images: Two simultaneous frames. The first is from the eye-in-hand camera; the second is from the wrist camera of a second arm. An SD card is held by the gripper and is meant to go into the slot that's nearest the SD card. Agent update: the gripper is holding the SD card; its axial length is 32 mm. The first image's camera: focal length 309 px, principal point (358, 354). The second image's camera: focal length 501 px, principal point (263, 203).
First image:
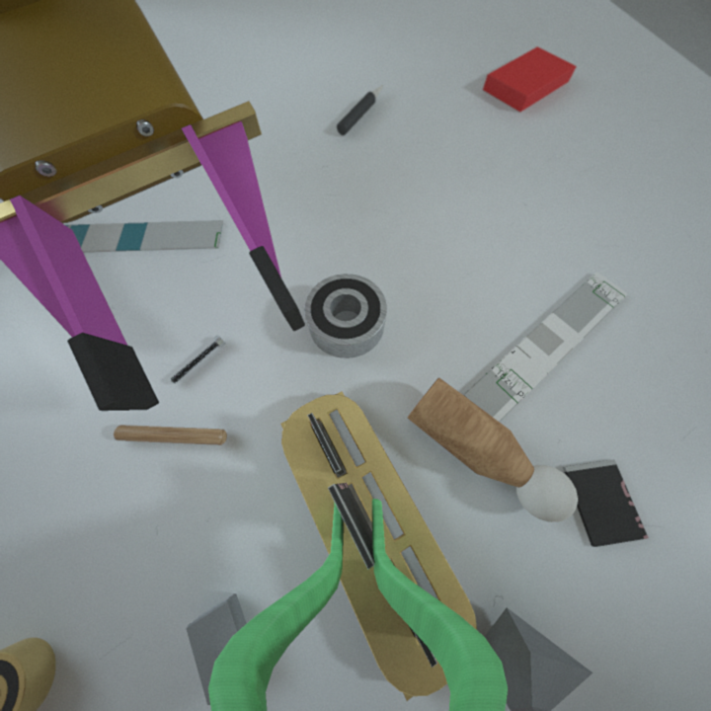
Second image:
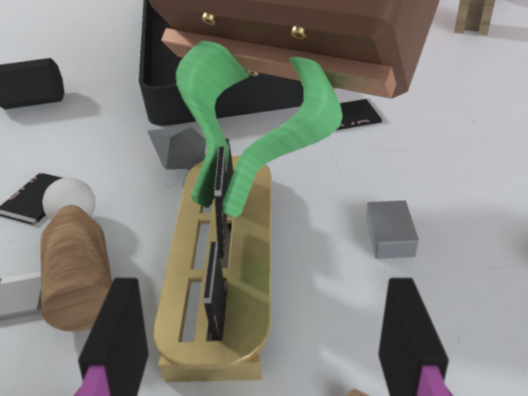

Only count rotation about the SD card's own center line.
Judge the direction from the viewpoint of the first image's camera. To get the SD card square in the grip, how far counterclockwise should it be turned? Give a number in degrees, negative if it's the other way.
-30
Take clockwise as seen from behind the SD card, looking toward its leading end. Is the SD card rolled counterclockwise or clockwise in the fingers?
counterclockwise
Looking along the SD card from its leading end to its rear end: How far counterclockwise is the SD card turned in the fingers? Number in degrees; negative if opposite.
-30
